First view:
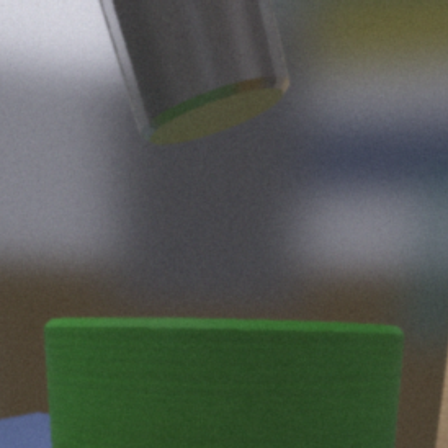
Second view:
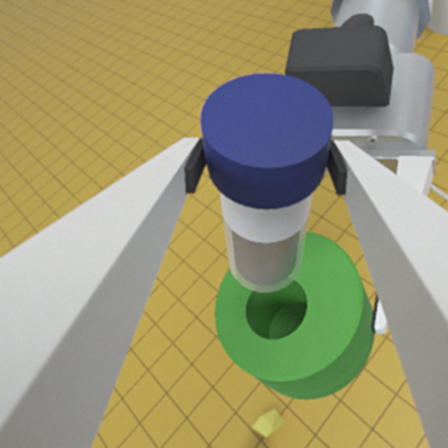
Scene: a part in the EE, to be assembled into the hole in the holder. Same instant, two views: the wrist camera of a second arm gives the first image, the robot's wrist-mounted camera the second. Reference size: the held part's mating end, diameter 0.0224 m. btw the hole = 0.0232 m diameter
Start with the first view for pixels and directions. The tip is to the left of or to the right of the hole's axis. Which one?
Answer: left
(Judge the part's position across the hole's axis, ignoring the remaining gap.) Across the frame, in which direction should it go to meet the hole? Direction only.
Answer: right
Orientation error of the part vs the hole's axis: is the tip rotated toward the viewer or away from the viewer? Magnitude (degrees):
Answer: away, 6°
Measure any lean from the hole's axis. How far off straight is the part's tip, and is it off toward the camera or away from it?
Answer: 6°, away from the camera
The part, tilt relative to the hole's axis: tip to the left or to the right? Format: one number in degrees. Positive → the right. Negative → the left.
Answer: 18
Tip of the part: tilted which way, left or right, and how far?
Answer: 18° to the right
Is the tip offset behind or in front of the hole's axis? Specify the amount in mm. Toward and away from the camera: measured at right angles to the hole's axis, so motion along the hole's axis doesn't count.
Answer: in front, 5.5 mm
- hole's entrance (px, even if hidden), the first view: [240, 325]
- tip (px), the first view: [216, 118]
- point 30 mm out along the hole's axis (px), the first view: [244, 119]
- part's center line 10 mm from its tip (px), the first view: [194, 37]
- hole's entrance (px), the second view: [276, 306]
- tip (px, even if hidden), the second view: [265, 259]
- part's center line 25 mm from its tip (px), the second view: [266, 215]
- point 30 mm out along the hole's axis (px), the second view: [246, 272]
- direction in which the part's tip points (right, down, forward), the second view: [-0.05, 0.61, 0.79]
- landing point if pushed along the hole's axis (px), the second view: [290, 293]
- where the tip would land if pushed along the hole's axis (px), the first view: [214, 323]
